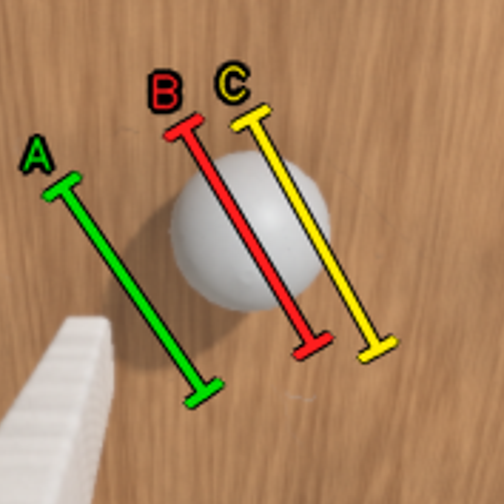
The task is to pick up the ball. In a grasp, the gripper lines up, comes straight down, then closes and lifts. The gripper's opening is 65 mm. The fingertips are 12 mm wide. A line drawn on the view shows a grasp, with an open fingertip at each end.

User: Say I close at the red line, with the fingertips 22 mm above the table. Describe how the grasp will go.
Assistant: It's held firmly, and lifts cleanly.
